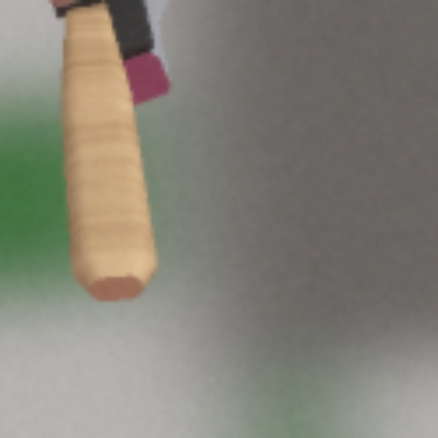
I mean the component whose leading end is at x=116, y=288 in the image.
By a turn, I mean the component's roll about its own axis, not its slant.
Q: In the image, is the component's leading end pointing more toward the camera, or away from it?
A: Toward
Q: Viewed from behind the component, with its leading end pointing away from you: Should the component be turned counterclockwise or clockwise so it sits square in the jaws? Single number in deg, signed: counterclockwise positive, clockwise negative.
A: -18
